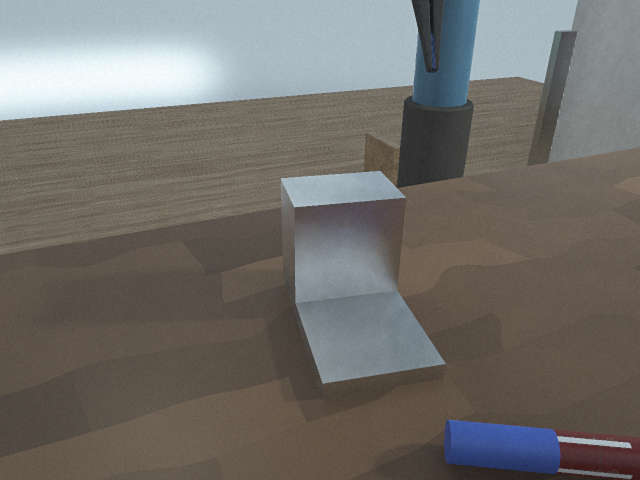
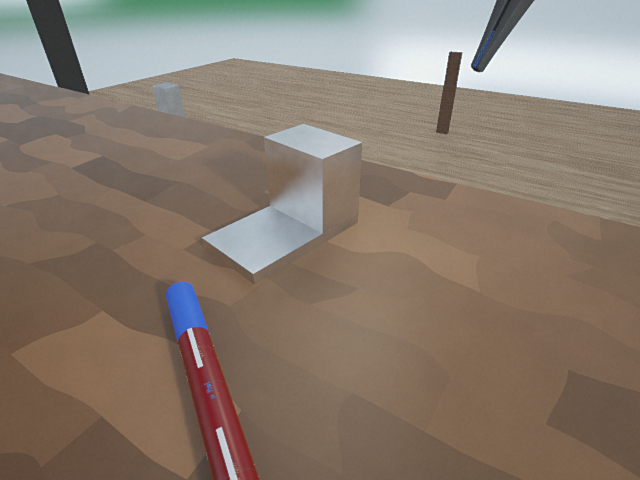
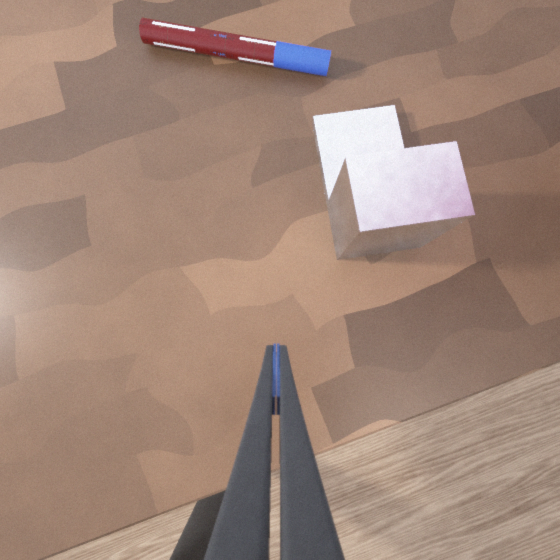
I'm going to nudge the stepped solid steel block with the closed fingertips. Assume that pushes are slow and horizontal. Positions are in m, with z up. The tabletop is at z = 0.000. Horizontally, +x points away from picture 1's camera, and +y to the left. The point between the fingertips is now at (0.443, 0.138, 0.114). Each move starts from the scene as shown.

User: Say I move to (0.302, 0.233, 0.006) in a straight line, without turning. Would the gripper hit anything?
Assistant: Yes.

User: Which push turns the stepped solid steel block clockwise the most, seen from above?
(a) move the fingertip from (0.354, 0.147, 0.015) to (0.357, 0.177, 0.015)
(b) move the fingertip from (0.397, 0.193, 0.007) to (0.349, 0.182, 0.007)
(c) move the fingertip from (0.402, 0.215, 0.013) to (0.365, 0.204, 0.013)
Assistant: (b)

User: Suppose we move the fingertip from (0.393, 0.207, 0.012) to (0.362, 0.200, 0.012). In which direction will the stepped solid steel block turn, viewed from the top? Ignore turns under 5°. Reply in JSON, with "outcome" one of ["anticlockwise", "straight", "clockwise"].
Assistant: {"outcome": "straight"}

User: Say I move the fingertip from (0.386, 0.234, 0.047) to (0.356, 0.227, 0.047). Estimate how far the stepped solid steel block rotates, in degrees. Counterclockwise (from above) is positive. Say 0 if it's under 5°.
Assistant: 15

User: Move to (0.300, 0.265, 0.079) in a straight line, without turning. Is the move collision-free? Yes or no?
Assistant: Yes

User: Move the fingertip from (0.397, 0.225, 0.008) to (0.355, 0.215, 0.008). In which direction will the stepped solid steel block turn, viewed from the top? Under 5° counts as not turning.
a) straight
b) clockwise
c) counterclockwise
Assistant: c

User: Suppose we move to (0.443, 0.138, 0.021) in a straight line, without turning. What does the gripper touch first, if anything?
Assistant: Nothing

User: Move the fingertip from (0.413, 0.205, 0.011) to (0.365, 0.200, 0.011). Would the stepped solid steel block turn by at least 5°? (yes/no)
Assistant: no

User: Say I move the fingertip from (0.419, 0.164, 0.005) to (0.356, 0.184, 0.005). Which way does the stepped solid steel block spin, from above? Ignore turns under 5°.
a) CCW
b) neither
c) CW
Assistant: c

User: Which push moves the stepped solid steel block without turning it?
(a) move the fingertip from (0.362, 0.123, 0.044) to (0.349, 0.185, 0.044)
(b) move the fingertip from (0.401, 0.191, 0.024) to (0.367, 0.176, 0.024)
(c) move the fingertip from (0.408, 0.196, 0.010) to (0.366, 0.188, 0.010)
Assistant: (a)

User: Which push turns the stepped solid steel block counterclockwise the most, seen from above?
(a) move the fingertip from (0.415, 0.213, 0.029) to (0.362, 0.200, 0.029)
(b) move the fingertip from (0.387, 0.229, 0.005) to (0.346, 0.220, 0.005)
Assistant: (b)

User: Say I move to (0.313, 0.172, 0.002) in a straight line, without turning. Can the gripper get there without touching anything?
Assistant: No.
